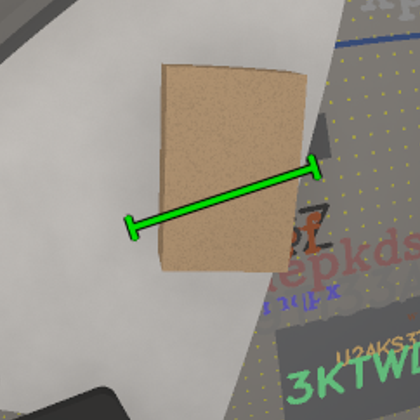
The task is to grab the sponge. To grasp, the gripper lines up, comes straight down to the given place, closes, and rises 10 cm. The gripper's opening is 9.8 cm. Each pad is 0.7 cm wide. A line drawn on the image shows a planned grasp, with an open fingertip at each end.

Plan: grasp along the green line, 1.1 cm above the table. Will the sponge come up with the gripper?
Yes.
